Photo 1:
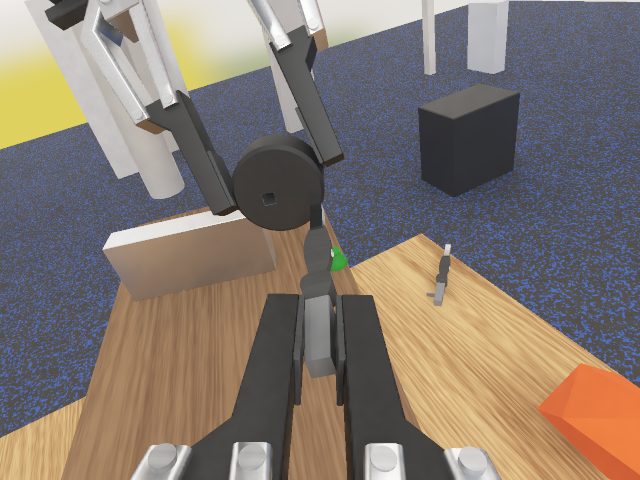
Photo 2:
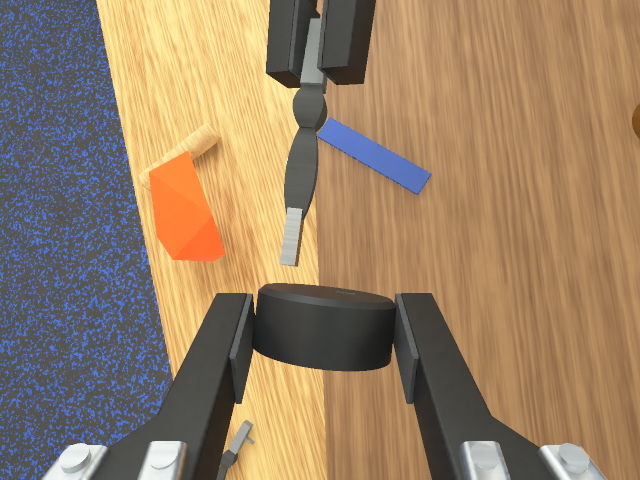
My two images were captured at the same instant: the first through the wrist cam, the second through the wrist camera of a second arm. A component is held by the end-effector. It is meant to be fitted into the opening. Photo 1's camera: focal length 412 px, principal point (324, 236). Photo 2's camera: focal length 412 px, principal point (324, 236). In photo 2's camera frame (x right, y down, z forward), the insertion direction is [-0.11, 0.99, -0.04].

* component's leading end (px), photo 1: (317, 208)
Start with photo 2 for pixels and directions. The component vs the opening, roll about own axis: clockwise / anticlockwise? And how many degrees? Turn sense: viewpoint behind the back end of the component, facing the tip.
anticlockwise, 3°
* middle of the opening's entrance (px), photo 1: (269, 198)
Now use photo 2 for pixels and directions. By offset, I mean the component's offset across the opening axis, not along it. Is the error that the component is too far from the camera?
Yes
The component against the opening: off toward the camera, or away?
away
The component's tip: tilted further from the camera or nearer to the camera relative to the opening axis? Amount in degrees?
nearer, 3°
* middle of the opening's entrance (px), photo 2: (344, 293)
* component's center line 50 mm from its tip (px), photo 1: (319, 284)
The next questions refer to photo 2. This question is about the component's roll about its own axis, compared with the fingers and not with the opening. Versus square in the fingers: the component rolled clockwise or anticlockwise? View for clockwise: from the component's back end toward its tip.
anticlockwise
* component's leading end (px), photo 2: (288, 265)
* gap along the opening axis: 5.8 mm
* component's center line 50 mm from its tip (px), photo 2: (309, 117)
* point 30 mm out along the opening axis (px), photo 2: (355, 193)
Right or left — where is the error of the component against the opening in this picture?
Left
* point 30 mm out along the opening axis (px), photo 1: (260, 232)
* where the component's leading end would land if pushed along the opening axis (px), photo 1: (317, 202)
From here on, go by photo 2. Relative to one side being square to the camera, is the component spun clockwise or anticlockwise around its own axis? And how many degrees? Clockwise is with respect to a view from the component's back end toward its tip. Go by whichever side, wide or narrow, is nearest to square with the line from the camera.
Hard to tell from this view: somewhere between 25° clockwise and 5° anticlockwise. A closer look or another angle would help.
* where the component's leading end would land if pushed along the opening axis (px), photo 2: (286, 283)
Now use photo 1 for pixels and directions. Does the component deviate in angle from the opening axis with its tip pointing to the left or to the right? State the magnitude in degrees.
left, 1°
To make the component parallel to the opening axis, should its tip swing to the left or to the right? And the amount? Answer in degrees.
right, 1°
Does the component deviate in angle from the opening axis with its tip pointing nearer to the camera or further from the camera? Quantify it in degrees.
nearer, 3°
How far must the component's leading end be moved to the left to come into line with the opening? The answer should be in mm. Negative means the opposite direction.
21.0
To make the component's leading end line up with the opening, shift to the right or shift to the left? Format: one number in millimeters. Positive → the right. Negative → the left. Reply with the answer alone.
-21.0
